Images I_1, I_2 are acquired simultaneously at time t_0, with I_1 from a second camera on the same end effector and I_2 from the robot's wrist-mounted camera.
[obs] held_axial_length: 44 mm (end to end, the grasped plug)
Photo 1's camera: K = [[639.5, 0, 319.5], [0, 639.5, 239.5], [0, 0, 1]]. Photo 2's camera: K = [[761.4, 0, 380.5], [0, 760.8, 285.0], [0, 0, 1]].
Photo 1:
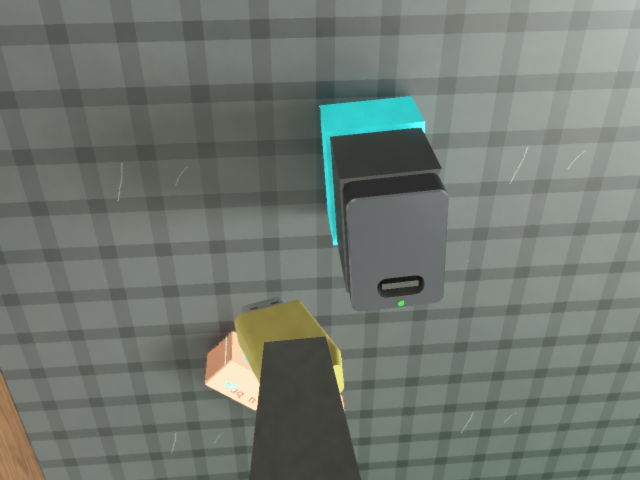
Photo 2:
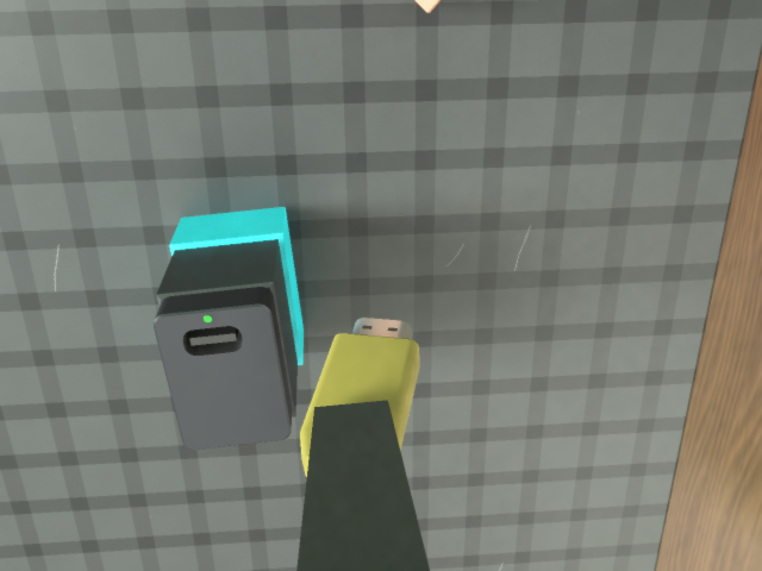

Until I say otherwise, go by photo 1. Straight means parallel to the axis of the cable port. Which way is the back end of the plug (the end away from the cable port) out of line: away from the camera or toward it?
Toward it
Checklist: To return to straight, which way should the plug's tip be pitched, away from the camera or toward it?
The tip should be pitched 12° toward the camera.
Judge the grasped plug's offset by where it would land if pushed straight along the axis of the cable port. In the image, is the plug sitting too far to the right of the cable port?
No
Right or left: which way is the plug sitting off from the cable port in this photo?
left
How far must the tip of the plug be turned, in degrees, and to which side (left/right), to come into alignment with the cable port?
18 degrees, right
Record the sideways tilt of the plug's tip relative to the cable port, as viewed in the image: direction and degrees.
Left, 18°
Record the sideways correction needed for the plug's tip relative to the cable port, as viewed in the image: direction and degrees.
Right, 18°
